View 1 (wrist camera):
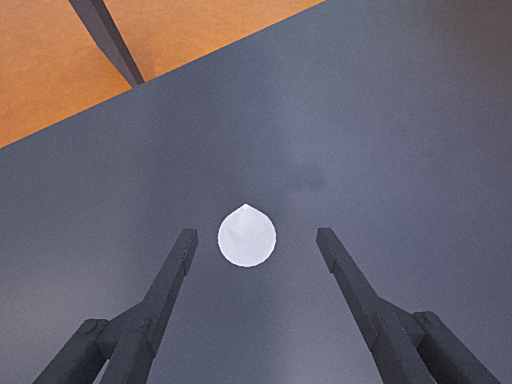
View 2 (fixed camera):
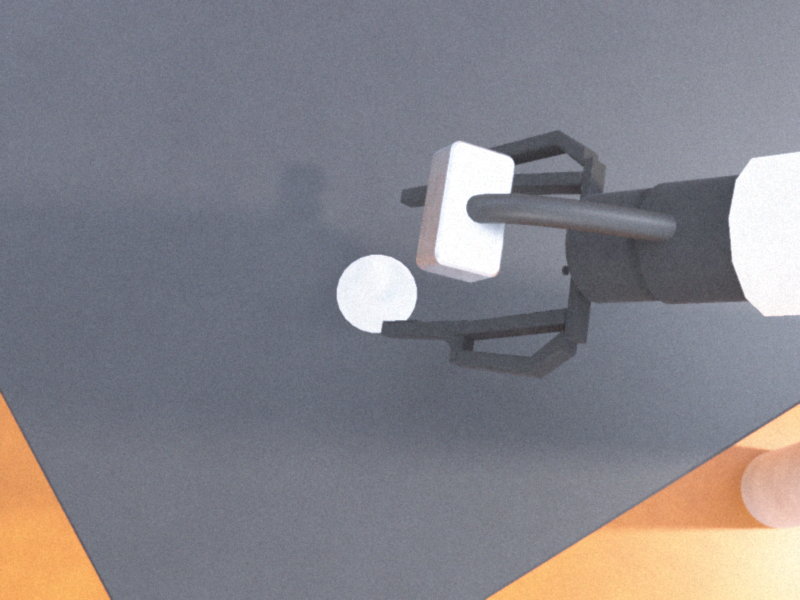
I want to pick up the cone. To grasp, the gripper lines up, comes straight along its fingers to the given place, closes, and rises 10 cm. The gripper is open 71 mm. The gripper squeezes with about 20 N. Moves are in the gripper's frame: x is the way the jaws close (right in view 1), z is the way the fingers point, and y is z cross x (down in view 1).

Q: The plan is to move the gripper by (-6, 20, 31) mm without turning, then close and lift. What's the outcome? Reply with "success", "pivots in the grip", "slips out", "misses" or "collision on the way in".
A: success

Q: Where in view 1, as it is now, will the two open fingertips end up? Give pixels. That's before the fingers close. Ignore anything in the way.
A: (201, 231) and (292, 230)

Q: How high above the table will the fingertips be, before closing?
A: 19 mm

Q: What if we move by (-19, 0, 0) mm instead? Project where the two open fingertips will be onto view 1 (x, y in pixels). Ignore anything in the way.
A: (164, 235) and (285, 234)

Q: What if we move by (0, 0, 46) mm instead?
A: (210, 199) and (299, 199)

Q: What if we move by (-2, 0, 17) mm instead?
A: (200, 219) and (306, 219)

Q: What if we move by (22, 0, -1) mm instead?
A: (235, 236) and (353, 235)

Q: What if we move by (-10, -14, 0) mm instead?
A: (176, 215) and (302, 214)

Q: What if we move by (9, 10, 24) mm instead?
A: (219, 225) and (317, 225)

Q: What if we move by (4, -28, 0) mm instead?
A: (200, 193) and (331, 193)

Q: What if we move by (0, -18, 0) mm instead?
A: (194, 209) and (321, 209)
